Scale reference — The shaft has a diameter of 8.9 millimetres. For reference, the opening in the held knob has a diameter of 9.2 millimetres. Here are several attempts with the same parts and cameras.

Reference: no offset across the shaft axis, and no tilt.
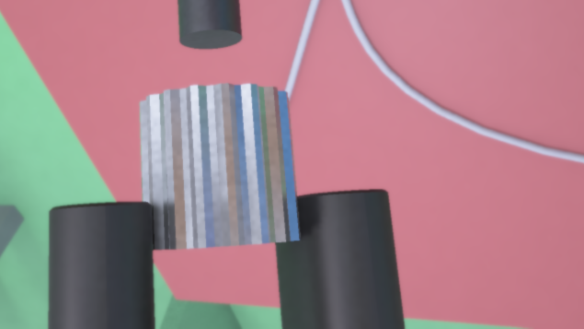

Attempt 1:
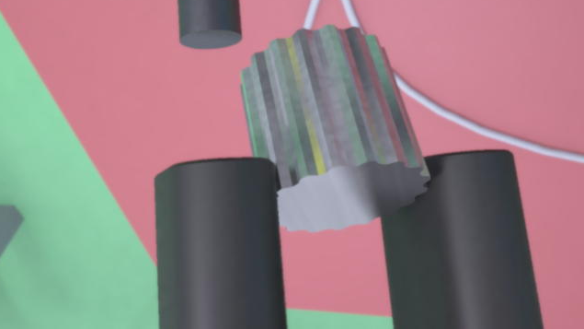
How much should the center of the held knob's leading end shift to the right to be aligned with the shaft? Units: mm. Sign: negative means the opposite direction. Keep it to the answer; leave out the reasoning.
-13.7
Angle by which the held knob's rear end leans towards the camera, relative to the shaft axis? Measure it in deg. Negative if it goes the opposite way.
20
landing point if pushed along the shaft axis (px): (308, 33)
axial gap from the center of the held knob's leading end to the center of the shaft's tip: 5.7 mm

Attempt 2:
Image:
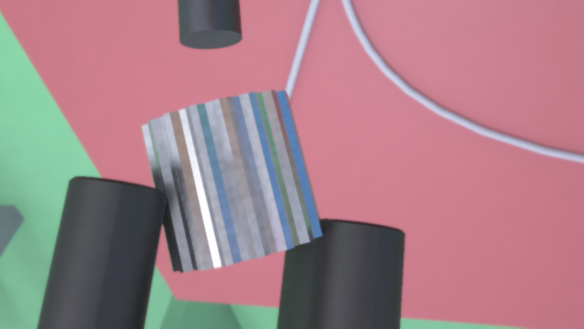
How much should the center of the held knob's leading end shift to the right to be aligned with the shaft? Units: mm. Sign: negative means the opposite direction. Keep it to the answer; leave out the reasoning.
0.0
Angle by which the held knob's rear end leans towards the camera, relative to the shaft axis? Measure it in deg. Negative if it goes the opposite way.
-4
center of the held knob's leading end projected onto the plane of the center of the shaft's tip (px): (211, 39)
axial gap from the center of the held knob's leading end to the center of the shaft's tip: 10.2 mm

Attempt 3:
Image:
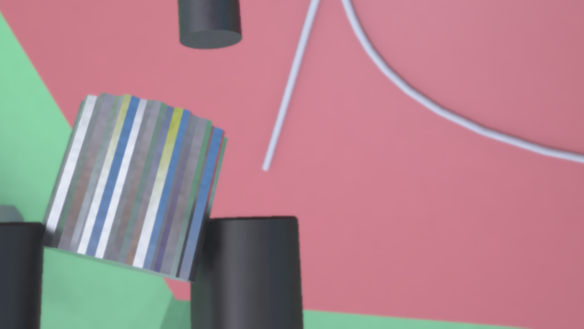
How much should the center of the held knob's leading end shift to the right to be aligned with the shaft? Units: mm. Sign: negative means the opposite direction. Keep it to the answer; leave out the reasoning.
8.3
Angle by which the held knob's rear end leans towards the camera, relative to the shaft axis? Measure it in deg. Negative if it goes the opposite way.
6
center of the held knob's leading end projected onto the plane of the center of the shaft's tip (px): (152, 44)
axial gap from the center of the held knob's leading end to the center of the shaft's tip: 11.2 mm

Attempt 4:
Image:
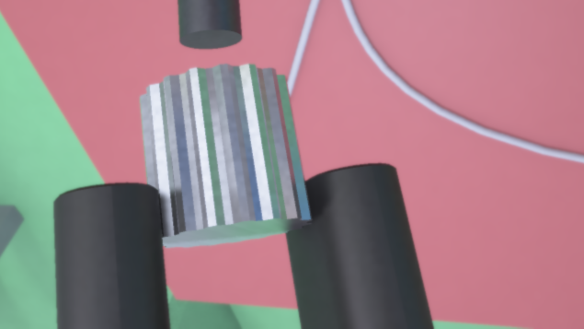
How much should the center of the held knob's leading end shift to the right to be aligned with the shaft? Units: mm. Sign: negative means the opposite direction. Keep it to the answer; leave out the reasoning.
0.0
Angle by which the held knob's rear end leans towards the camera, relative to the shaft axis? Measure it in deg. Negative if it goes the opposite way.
7
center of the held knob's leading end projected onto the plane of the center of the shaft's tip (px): (211, 39)
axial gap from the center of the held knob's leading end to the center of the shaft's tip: 7.7 mm

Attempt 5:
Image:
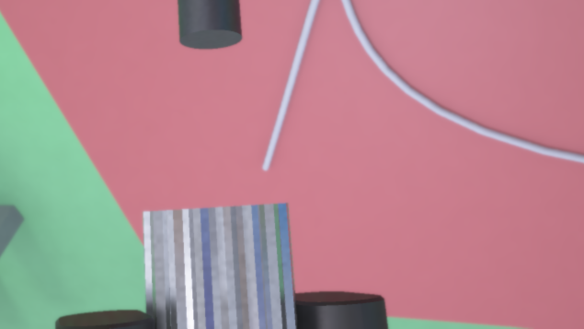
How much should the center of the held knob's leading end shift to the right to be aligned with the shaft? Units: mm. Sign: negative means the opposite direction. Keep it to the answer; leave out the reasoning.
0.6
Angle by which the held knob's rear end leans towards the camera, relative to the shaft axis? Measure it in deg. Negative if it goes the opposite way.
-2
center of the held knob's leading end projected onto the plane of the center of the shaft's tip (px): (207, 51)
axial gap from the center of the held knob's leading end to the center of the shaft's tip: 22.9 mm

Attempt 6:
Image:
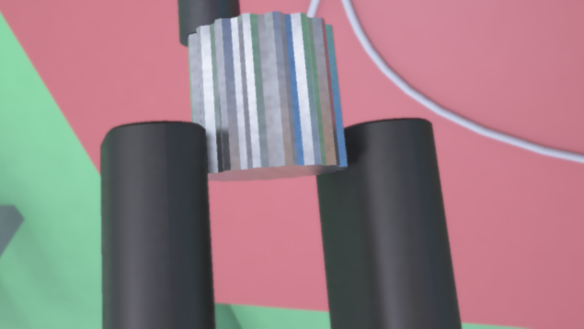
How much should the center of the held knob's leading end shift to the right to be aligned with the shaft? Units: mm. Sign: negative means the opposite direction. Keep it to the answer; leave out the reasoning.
-6.9
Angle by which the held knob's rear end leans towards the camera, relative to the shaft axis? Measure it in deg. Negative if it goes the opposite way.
0
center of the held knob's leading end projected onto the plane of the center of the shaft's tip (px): (259, 36)
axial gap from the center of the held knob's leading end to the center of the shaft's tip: 0.1 mm

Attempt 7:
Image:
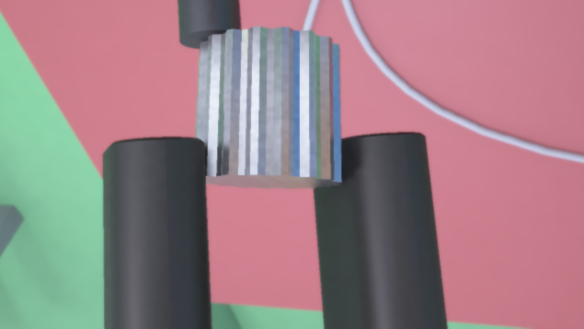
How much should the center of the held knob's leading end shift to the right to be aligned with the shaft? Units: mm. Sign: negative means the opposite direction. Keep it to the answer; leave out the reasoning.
-8.2
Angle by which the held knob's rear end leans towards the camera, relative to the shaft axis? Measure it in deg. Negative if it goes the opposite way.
1
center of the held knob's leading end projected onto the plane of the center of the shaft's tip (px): (268, 42)
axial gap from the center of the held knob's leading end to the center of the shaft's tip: 1.1 mm
